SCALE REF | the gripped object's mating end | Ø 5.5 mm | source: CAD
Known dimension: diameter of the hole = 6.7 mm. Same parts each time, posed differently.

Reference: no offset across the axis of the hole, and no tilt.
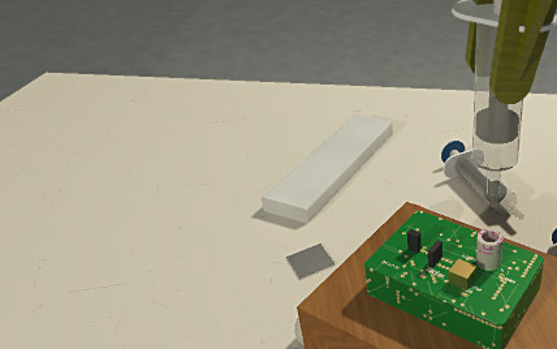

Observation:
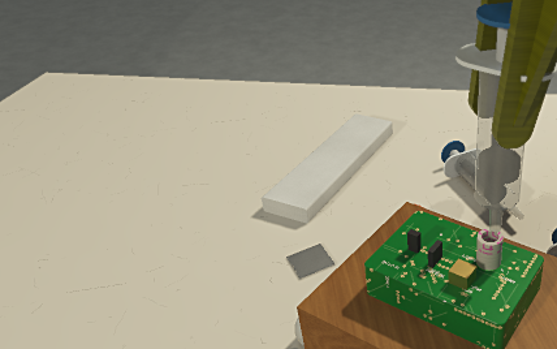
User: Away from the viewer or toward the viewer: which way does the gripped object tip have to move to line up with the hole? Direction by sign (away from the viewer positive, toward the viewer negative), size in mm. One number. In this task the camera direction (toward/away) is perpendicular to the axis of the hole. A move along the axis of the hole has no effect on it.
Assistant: 4.2
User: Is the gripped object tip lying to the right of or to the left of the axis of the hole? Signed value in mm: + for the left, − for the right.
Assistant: -1.6
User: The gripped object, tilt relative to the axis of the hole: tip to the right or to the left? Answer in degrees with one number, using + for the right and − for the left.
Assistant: 0.0

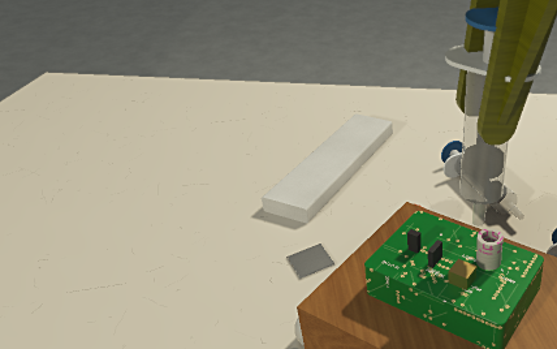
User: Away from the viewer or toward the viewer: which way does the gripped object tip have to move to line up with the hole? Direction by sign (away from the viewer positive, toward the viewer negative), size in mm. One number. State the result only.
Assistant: -5.0
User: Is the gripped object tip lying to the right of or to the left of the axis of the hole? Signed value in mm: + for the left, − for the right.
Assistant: 4.8
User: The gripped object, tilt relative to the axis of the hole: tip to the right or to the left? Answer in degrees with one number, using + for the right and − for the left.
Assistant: -1.7
